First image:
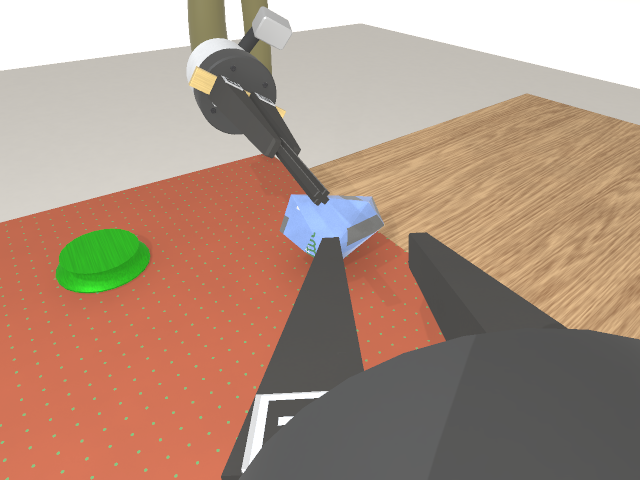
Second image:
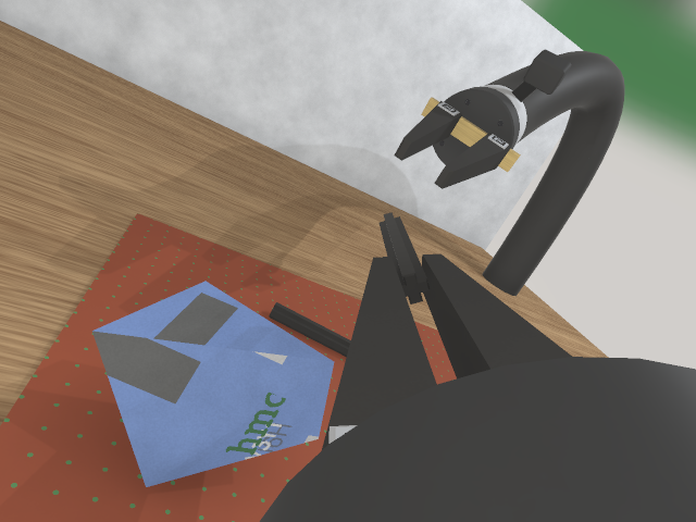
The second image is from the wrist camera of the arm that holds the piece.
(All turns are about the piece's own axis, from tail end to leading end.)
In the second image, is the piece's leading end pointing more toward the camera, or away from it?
away
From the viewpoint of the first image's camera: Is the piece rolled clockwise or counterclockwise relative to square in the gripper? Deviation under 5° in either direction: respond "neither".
clockwise
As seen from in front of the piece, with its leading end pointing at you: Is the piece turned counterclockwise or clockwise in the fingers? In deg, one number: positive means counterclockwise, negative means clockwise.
-13.7
